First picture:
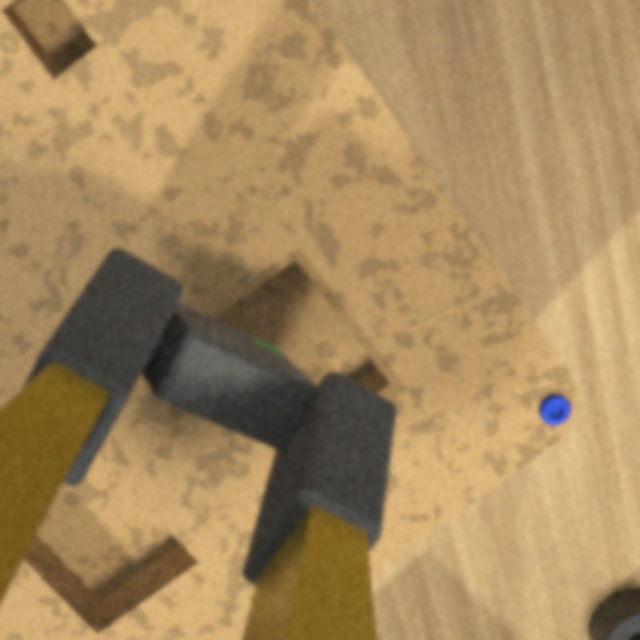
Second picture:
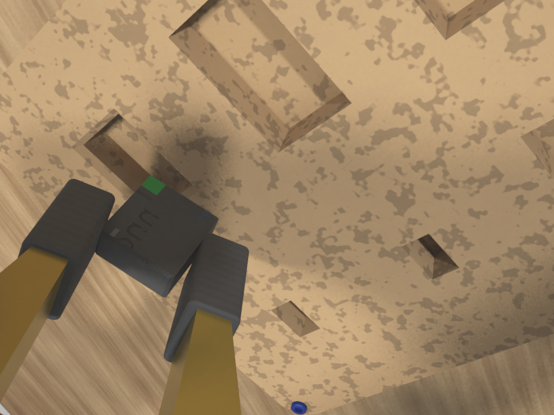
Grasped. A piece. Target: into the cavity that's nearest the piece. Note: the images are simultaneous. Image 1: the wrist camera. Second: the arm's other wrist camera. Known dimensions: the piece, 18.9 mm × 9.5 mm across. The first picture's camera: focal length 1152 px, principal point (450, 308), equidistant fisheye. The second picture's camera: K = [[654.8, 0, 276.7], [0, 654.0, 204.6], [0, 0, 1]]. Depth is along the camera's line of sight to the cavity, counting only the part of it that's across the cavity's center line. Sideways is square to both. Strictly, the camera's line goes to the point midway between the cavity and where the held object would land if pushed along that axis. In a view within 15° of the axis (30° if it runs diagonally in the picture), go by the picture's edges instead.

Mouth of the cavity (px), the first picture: (303, 357)
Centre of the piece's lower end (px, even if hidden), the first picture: (203, 350)
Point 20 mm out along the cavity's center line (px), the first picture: (318, 407)
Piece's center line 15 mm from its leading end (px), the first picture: (229, 381)
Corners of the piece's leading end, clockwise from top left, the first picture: (162, 299), (269, 349), (243, 399), (136, 351)
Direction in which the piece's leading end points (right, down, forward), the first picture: [-0.41, -0.23, 0.88]
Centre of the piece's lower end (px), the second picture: (182, 206)
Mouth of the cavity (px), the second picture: (135, 168)
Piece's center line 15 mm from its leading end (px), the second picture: (146, 248)
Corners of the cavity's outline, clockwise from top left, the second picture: (80, 148), (115, 117), (190, 188), (152, 215)
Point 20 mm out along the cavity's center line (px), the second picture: (98, 218)
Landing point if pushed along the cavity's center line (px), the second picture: (194, 186)
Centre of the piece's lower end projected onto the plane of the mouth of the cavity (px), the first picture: (203, 331)
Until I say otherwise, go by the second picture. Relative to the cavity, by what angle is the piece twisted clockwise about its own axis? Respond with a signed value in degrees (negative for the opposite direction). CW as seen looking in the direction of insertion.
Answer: -24.1
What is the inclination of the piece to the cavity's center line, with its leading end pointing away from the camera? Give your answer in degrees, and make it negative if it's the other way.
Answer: -9.8
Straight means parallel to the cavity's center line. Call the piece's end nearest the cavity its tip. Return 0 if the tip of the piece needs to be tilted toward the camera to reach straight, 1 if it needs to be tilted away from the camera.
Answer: 1
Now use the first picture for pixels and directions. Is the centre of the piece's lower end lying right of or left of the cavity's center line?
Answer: Left
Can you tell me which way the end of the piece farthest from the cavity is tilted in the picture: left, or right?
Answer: Right
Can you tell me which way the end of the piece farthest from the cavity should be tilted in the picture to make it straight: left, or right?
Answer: Left
